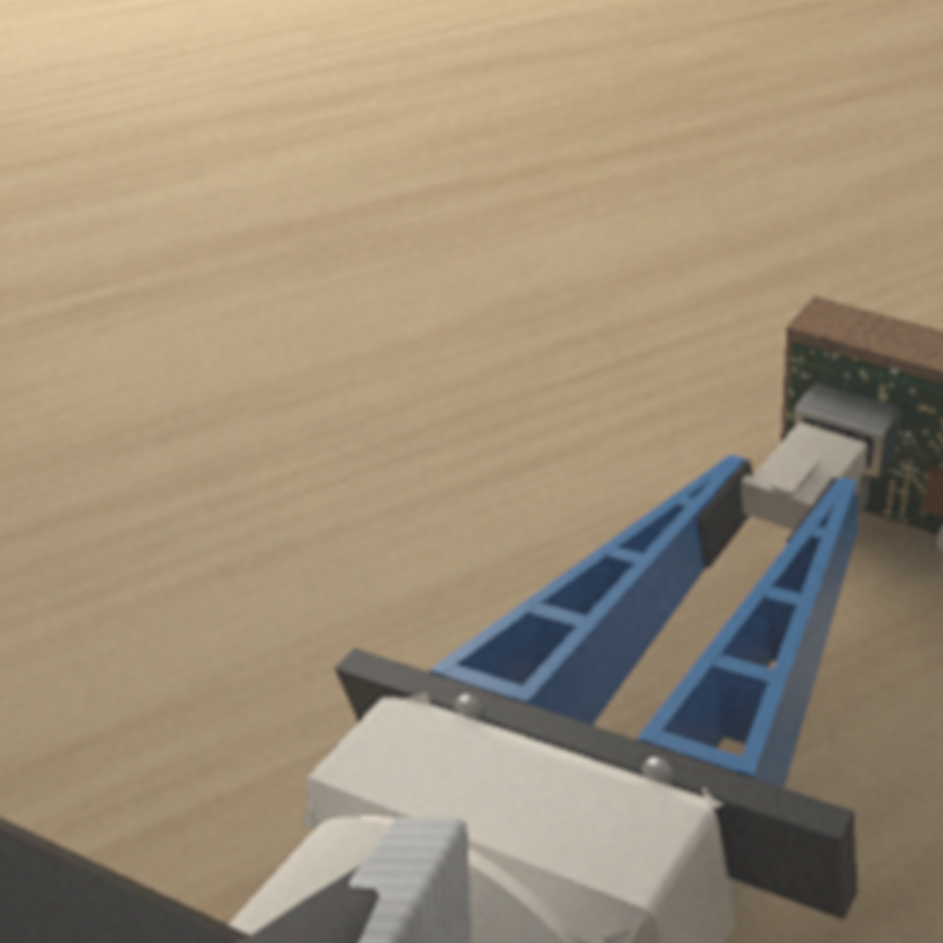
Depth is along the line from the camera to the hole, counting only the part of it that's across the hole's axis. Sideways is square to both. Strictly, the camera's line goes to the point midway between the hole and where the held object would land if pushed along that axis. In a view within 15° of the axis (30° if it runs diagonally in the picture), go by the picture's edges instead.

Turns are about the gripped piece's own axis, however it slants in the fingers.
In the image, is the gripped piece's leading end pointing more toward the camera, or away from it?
Away
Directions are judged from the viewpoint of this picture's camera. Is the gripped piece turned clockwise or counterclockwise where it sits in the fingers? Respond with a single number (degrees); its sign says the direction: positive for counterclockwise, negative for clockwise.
-6.2
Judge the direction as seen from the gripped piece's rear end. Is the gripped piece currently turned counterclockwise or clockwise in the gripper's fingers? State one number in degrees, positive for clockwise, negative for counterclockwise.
6.2
